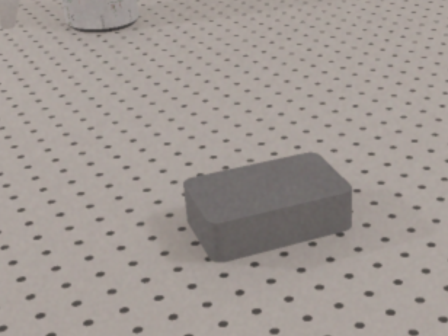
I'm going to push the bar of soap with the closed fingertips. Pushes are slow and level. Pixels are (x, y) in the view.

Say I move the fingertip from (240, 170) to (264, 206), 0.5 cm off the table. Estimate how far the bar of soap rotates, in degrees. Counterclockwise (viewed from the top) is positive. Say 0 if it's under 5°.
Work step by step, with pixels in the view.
In the view, it goes mostly down.
The center of mass is at (268, 204). Projected to the push's height, it's at (268, 214).
The push's line passes through the center of mass.
Pushing down, through the center of mass, slides it with almost no turn.
Answer: 0
